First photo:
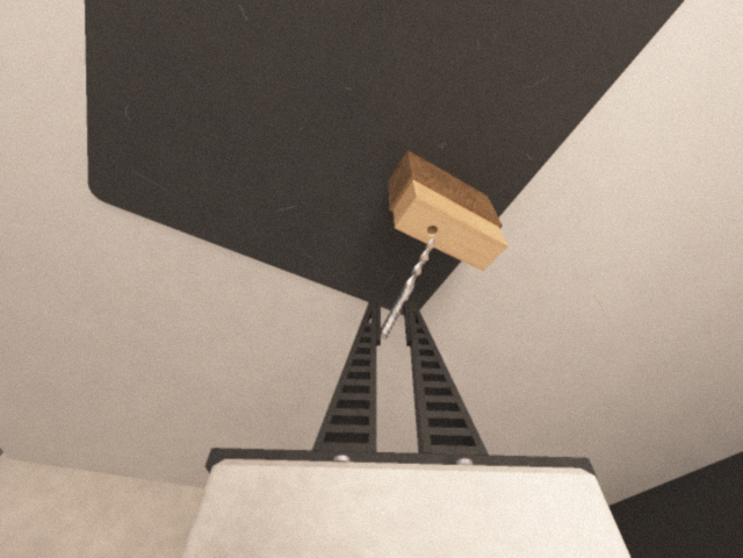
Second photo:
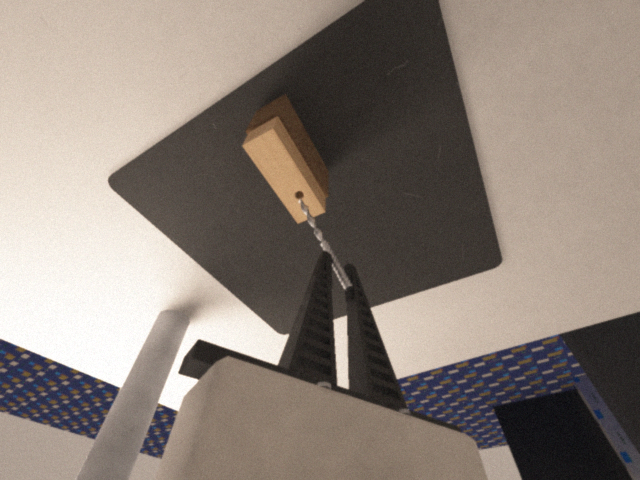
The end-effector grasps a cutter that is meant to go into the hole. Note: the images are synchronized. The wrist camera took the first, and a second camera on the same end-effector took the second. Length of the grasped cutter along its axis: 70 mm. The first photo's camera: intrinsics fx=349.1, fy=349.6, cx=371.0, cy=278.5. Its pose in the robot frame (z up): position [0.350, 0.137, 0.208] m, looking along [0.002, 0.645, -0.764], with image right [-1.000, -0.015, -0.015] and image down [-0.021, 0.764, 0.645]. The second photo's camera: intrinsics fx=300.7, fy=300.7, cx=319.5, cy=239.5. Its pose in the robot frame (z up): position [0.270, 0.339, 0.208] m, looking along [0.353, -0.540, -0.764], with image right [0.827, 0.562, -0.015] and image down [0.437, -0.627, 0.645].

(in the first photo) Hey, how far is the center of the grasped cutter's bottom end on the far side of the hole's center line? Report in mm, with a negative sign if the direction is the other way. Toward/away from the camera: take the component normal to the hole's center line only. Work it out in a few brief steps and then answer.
The first photo: leading end at (433, 240), hole at (432, 230)
The second photo: leading end at (300, 199), hole at (299, 195)
Let g be the gap along the axis, d the offset away from the first photo's camera, and s the offset to the right in the first photo
s ≈ -0.7 mm
In the first photo it looks 5.5 mm out along the axis: 0.55 g + 0.84 d = 5.5
In the second photo it looks 2.8 mm out along the axis: 0.53 g - 0.84 d - 0.12 s = 2.8
Solving: g = 7.6 mm, d = 1.6 mm
Answer: 1.6
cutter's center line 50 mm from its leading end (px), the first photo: (399, 303)
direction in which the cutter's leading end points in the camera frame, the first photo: [0.42, -0.65, 0.63]
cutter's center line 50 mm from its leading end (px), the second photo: (332, 258)
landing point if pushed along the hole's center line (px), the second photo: (301, 193)
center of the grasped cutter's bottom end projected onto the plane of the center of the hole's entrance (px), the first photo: (431, 233)

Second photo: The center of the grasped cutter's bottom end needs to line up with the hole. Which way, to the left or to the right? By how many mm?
left, 0.9 mm

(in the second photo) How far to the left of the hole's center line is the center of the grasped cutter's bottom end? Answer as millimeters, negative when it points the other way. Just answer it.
-0.9
